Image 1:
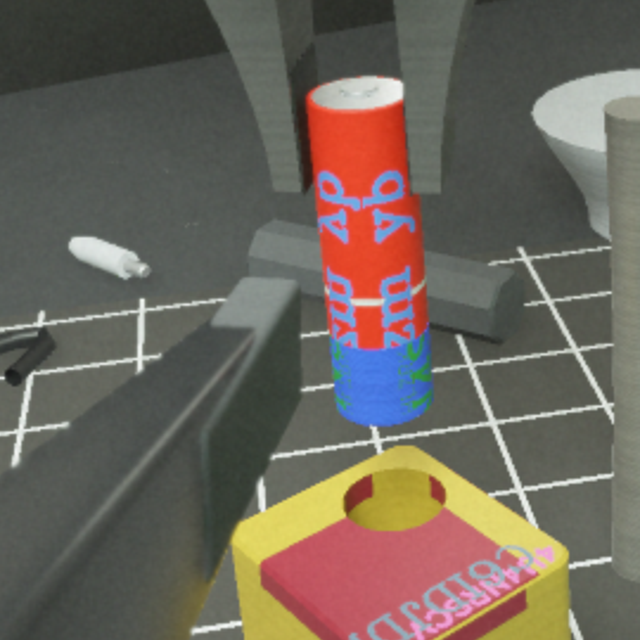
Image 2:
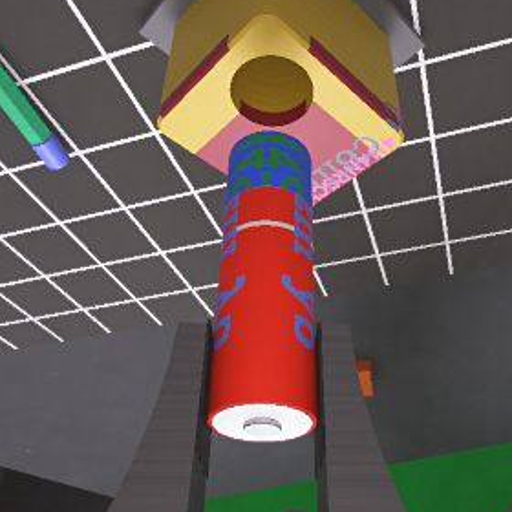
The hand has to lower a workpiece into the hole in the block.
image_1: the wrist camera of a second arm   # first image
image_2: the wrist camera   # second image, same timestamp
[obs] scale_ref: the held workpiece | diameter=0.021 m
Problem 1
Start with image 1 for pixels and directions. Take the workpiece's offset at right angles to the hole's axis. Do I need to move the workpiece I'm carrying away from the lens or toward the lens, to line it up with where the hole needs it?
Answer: I need to move it away from the lens.

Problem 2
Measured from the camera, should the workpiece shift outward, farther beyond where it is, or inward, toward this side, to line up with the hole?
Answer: Outward
